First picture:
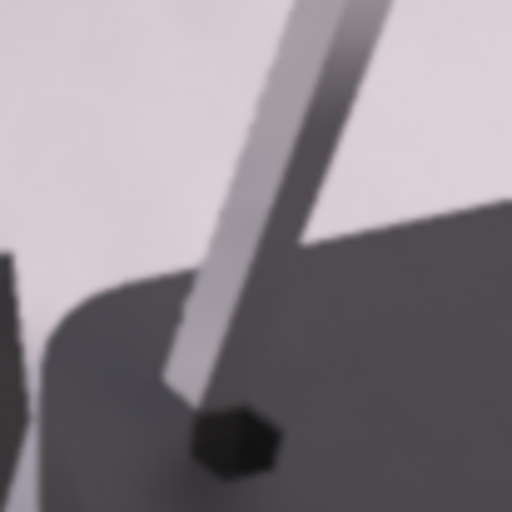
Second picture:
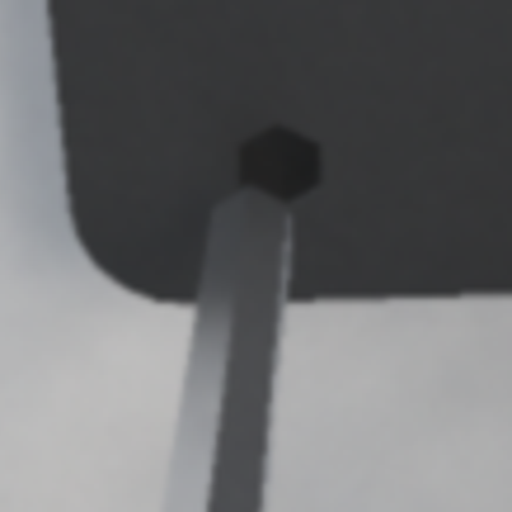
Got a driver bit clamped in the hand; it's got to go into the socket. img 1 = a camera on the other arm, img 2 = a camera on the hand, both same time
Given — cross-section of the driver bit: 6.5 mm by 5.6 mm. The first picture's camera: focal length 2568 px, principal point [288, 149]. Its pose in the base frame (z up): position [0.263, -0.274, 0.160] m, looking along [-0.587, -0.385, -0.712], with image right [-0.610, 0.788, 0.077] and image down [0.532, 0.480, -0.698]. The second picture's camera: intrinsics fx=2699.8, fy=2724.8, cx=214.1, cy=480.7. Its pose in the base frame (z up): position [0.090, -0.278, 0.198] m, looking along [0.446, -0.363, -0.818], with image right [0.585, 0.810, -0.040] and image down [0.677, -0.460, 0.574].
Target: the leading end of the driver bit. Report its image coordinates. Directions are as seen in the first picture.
[204, 378]

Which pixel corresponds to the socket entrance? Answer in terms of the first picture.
[234, 440]

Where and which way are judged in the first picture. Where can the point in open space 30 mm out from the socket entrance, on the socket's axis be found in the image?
[264, 145]

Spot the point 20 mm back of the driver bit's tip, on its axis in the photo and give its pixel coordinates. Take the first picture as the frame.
[279, 173]

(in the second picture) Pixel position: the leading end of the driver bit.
[252, 225]

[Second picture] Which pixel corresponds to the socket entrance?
[279, 168]

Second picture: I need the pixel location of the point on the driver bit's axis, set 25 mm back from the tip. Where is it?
[237, 343]

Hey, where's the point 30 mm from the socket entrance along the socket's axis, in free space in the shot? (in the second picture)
[270, 384]

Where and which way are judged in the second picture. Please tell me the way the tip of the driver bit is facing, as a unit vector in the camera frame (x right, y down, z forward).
[0.05, -0.40, 0.92]

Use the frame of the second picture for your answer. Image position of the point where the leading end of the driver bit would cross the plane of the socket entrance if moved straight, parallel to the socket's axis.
[254, 191]

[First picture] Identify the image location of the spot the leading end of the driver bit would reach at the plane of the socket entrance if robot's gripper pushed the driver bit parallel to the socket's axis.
[200, 425]

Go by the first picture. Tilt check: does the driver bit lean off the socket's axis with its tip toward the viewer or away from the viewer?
toward

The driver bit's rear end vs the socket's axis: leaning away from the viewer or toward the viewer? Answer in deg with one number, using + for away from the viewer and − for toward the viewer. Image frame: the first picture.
+4.6

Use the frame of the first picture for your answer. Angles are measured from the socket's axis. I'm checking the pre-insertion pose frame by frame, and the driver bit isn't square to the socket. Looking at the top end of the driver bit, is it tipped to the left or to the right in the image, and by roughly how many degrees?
To the right, about 10.6°

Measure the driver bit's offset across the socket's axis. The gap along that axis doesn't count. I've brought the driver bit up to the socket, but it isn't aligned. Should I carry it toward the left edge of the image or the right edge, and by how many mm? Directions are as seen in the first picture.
The right edge, 3 mm

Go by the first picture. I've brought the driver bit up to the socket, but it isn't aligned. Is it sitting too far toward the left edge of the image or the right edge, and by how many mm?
The left edge, 3 mm

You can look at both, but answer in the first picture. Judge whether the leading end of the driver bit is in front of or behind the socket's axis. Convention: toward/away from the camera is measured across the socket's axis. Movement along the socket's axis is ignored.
behind

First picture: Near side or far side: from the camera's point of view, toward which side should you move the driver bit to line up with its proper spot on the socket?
Near side

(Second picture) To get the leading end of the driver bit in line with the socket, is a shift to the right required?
yes

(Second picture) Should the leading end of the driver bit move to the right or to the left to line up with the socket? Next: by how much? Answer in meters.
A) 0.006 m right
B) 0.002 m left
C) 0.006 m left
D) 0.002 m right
D
